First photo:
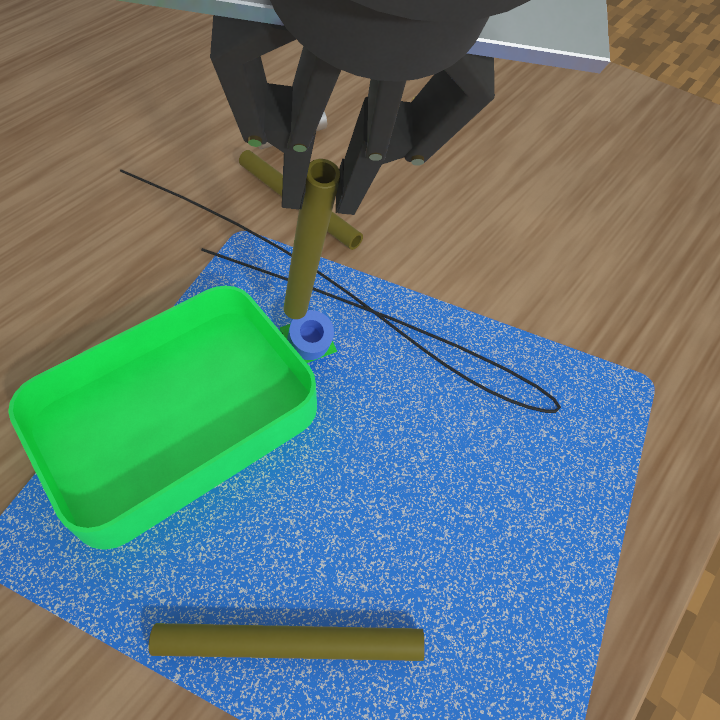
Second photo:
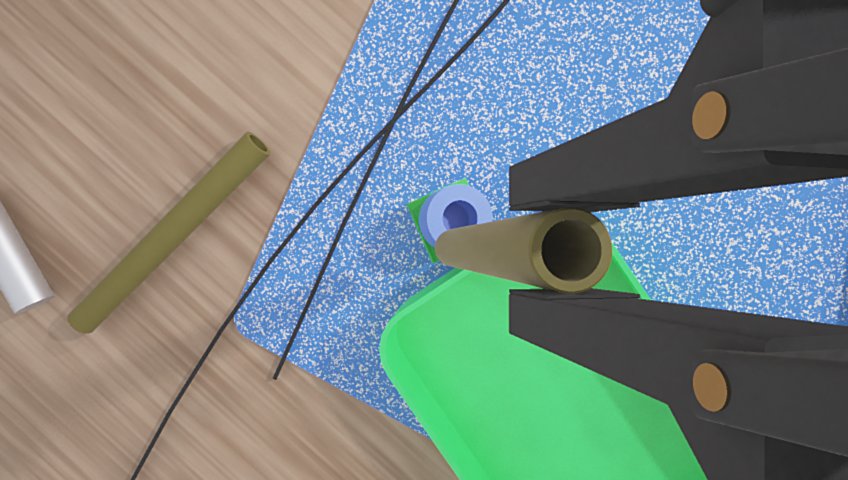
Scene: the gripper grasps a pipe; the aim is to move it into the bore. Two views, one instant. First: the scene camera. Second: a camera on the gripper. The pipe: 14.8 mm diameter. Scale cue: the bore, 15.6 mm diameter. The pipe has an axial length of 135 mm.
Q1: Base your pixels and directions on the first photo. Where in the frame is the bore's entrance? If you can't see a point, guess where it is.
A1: (311, 331)
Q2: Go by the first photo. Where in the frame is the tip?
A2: (295, 308)
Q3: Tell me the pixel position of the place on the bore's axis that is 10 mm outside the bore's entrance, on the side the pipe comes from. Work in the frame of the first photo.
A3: (313, 326)
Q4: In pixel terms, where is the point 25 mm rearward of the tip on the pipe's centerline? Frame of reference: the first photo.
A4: (299, 290)
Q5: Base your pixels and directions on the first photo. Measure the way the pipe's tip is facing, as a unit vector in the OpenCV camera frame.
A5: [-0.18, 0.34, 0.92]
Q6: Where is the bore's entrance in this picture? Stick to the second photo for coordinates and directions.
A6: (460, 218)
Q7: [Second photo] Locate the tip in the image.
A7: (453, 247)
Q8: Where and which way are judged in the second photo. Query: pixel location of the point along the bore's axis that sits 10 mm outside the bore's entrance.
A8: (466, 217)
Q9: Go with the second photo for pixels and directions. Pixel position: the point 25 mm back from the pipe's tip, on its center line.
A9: (464, 248)
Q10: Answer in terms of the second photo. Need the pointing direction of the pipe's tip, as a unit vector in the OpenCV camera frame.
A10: [-0.10, 0.01, 0.99]
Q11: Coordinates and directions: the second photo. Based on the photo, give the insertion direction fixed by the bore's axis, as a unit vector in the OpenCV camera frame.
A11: [-0.19, 0.01, 0.98]
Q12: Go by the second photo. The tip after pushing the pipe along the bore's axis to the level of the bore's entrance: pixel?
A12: (442, 247)
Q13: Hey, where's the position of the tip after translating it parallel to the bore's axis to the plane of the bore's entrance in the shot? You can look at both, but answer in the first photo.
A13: (292, 318)
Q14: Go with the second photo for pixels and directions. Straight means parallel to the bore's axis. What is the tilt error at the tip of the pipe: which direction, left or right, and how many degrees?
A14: Right, 5.2°
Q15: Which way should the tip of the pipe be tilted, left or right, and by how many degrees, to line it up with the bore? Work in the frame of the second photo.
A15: Left, 5.2 degrees
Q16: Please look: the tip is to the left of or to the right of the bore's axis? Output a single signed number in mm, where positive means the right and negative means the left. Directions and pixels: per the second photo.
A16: -8
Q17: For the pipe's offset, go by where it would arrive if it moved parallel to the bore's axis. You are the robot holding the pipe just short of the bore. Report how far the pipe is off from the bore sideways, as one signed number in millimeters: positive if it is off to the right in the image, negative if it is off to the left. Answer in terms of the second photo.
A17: -8 mm
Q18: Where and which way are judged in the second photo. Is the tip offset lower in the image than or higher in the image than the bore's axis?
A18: lower
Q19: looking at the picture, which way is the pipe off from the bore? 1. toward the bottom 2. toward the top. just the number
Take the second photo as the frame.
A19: 1
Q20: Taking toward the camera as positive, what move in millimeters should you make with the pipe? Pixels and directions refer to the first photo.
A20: 4 mm
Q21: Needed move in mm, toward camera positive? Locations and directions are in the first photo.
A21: 4 mm
